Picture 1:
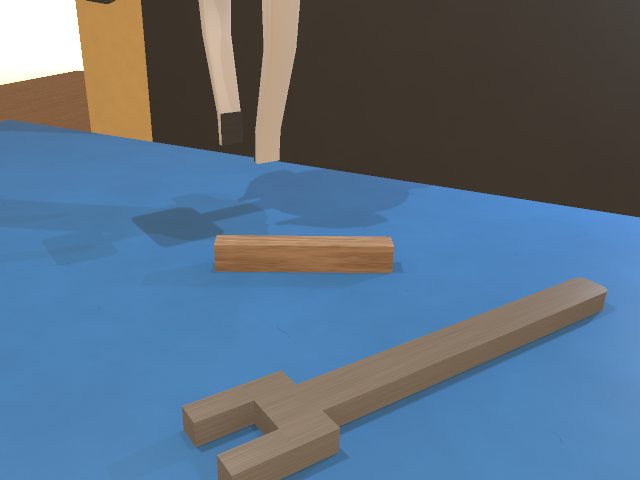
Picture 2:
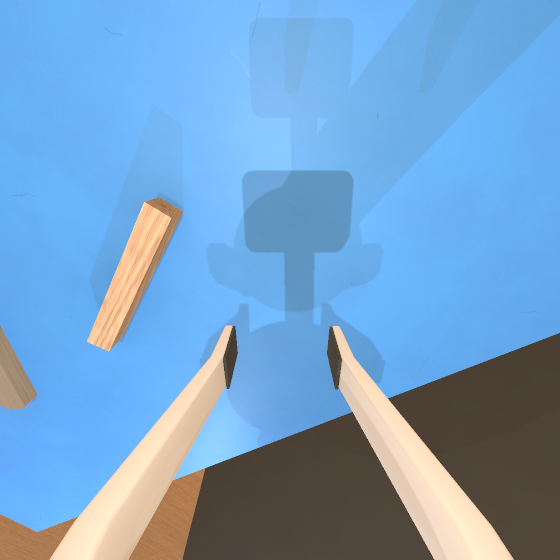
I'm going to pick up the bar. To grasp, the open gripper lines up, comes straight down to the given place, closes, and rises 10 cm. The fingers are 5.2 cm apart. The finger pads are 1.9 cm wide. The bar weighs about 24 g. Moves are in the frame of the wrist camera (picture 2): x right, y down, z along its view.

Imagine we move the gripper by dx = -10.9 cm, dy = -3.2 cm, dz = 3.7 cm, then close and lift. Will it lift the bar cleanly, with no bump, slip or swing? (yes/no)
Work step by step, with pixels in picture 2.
Open fingertips: [93, 282] and [165, 283]
Their height above the table: 0.8 cm
Way in: clear.
The fingers overlap it by 1.2 cm from their tips.
Width at the pads: 3.0 cm
Once gripped, the pads press on it head-on.
Weight: about 24 g
Center of mass: [132, 280], 0.4 cm horizontally from the middle of where it's gripped
The pads can hold that.
Answer: yes
